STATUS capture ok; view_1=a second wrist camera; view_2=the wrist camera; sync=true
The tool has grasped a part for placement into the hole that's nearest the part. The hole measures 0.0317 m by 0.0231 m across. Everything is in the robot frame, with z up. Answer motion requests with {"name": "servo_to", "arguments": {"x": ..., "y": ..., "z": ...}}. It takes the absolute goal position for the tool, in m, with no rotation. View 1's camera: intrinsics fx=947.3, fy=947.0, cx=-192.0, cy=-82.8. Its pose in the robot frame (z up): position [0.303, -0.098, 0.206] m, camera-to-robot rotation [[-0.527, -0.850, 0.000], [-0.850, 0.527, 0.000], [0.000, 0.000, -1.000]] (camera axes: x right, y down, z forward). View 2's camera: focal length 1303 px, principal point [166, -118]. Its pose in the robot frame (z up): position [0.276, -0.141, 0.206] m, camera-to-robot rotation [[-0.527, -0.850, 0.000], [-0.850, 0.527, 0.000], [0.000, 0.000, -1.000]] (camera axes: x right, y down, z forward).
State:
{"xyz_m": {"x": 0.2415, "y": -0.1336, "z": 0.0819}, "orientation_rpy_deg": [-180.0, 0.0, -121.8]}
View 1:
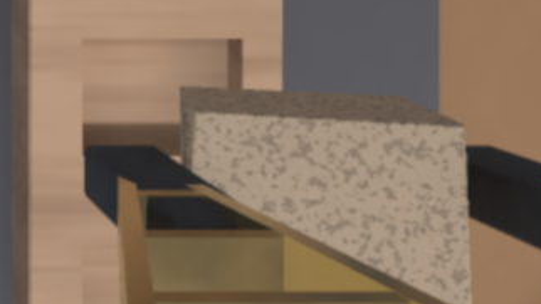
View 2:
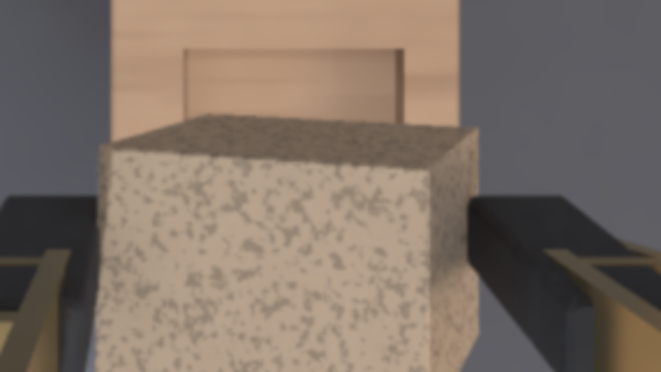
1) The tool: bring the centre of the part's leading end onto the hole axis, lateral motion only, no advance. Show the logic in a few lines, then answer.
Now at {"x": 0.2415, "y": -0.1336, "z": 0.0819}
Move by {"x": 0.0001, "y": -0.0001, "z": 0.0000}
x: 0.2415 + 0.0001 = 0.2416
y: -0.1336 - 0.0001 = -0.1337
z: 0.0819 + 0.0000 = 0.0819
Answer: {"name": "servo_to", "arguments": {"x": 0.2416, "y": -0.1337, "z": 0.0819}}
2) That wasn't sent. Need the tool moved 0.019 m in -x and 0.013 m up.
{"name": "servo_to", "arguments": {"x": 0.2225, "y": -0.1336, "z": 0.0949}}
